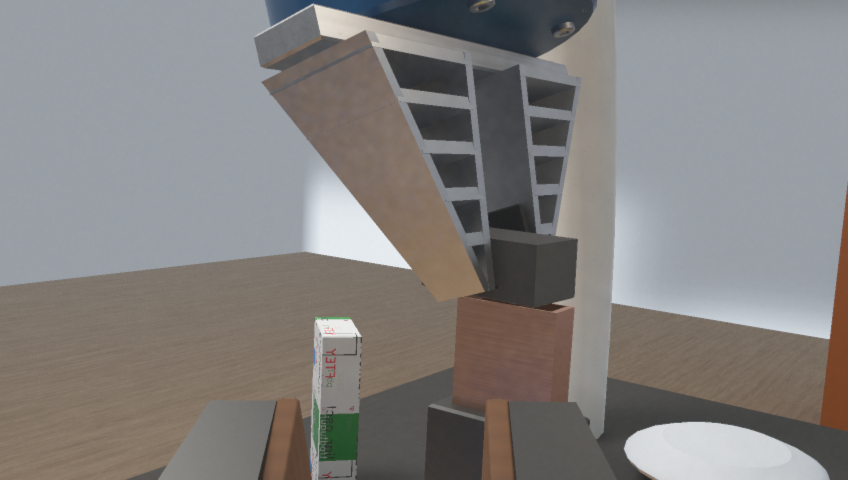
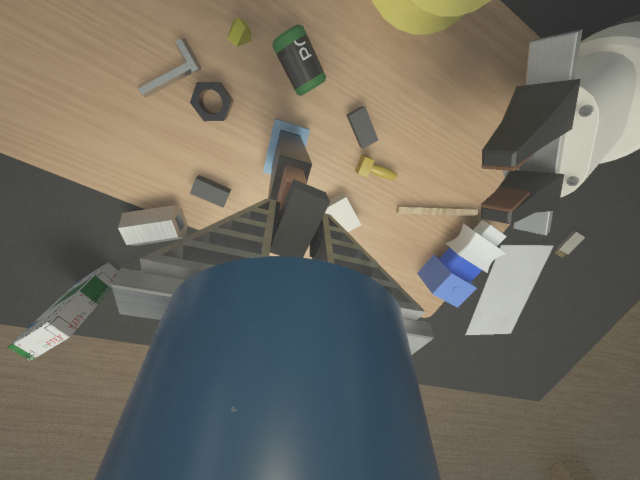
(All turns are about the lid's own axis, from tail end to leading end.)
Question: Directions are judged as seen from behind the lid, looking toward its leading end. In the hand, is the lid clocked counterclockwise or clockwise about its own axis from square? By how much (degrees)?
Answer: clockwise, 7.2°
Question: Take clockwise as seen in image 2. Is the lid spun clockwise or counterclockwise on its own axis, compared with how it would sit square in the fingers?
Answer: clockwise
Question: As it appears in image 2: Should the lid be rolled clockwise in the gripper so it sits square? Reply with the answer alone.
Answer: no
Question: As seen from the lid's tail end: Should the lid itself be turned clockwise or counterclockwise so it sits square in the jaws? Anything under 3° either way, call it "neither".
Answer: counterclockwise
